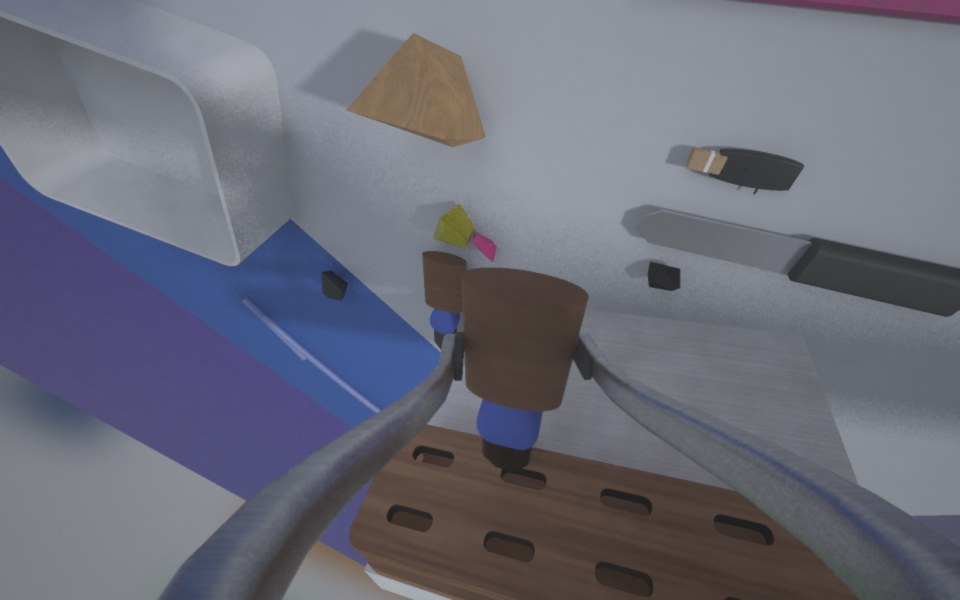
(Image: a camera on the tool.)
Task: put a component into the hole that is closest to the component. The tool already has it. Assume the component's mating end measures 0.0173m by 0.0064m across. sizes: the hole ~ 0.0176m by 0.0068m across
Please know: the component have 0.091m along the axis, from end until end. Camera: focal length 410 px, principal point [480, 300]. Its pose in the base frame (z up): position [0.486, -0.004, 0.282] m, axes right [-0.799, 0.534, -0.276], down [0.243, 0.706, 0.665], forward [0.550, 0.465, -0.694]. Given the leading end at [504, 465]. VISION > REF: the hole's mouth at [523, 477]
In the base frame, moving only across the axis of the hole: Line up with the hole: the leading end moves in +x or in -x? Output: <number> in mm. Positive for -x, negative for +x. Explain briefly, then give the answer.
Move right ≈ 6.5 mm, along [-0.84, 0.45, -0.30]
Move away from the camera ≈ -2.5 mm, along [0.27, -0.14, -0.95]
x: 6.5 × -0.84 + -2.5 × 0.27 = -6.1 mm
=> 6.1
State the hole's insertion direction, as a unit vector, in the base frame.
[0.47, 0.88, 0.00]
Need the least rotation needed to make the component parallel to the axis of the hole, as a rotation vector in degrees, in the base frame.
[0, 0, 6]
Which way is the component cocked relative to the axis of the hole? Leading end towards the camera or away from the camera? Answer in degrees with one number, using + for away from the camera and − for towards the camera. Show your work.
Leading end at [504, 465]
50 mm back along its center line: [512, 389]
If it were straight, that would be at [495, 386]
The difference has a component of 3.9 px towards the camera
At about 2.82 px/mm, that's 3.9 / 2.82 = 1.4 mm
Its back end leans asin(1.4 / 50) = 2° that way, so its leading end points away from the camera
=> 2
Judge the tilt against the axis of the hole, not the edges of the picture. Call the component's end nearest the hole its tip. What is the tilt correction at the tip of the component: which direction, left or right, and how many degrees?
Right, 6°
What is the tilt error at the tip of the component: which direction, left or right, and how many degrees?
Left, 6°
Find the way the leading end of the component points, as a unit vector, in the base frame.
[0.56, 0.83, 0.00]
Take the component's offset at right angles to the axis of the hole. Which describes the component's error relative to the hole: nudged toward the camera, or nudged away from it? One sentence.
It's nudged away from the camera.
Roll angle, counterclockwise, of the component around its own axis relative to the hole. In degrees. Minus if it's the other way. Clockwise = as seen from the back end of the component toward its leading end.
1
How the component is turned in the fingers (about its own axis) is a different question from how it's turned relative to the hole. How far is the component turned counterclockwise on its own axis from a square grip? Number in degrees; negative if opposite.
-16
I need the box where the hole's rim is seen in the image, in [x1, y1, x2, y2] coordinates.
[500, 465, 546, 490]
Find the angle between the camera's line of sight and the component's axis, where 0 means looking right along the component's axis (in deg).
25
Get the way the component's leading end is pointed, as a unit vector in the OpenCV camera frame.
[0.00, 0.72, 0.69]
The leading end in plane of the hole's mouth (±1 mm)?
No
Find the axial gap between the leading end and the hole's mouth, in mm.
5.3
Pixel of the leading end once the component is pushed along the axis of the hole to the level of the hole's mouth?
[505, 472]
